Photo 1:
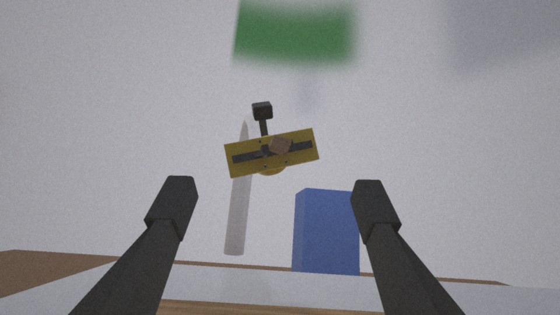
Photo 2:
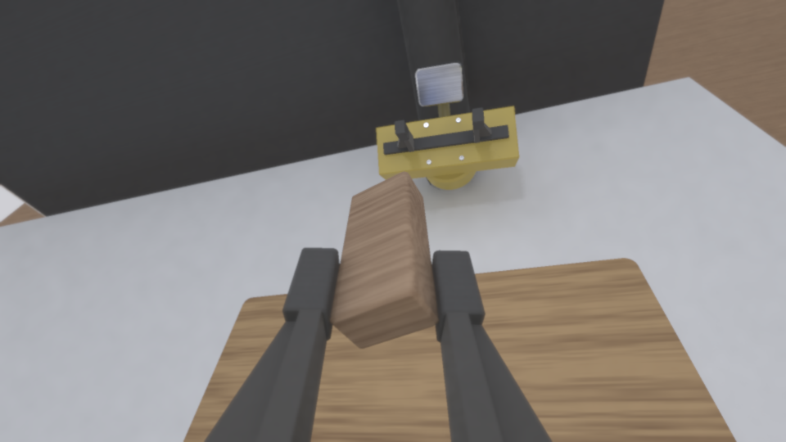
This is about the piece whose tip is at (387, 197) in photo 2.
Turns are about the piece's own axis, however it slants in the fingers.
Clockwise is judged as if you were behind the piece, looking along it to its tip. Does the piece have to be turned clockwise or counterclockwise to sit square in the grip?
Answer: clockwise

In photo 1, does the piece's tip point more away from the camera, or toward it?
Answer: toward

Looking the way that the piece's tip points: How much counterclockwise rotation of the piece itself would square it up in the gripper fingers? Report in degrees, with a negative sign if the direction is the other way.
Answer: -30.9
